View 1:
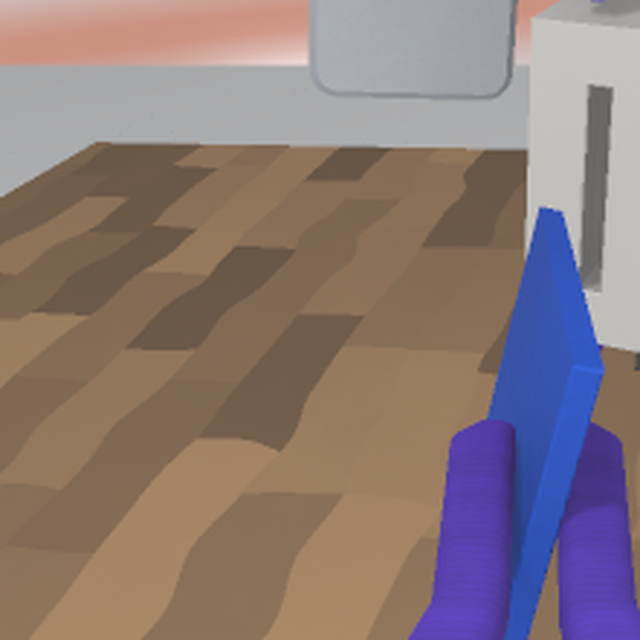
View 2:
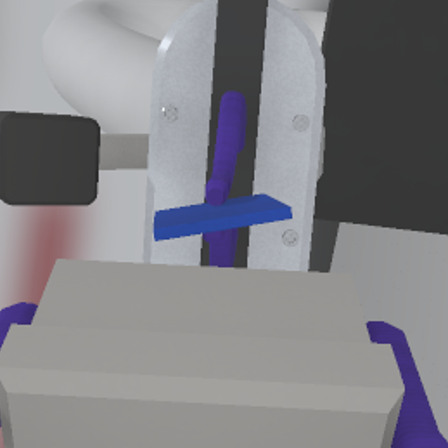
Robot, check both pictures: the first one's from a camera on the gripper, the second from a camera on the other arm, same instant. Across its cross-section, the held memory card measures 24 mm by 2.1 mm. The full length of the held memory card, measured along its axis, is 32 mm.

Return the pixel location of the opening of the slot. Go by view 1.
(594, 193)
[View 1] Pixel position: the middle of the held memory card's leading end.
(520, 328)
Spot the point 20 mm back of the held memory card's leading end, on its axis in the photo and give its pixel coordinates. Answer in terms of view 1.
(533, 437)
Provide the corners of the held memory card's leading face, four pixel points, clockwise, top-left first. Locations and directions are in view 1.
(539, 205), (562, 210), (502, 441), (481, 438)
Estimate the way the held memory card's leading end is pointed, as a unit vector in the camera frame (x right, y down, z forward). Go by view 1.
[-0.05, -0.38, 0.92]
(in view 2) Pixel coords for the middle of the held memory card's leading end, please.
(223, 224)
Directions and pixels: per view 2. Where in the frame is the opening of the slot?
(201, 316)
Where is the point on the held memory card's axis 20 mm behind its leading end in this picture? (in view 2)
(214, 212)
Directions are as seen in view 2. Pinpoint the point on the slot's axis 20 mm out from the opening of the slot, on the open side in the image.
(205, 239)
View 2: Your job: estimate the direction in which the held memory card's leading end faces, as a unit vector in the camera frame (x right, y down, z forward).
[0.05, 0.11, -0.99]
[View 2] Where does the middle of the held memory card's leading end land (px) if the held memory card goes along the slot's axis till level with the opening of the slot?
(222, 327)
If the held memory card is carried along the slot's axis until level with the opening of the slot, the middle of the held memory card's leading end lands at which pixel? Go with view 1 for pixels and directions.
(607, 220)
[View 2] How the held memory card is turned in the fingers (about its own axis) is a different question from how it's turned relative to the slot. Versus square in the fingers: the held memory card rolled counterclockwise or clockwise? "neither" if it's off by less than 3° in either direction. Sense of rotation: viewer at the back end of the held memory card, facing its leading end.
Clockwise
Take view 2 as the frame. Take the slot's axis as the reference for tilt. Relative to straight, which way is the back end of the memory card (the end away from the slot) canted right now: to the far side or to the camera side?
Far side
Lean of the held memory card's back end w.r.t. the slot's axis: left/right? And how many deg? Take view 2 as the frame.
4° left
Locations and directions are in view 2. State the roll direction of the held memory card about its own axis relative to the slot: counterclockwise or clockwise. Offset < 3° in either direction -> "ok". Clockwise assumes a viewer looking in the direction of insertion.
Clockwise
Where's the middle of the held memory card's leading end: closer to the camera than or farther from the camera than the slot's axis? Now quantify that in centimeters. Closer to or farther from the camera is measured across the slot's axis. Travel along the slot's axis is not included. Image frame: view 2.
0.2 cm farther
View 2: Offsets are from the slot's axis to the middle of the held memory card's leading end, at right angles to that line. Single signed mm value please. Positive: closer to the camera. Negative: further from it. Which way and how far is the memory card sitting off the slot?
-2
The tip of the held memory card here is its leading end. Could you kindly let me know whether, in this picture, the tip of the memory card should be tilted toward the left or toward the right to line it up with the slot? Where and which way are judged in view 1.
The tip should be tilted toward the right.
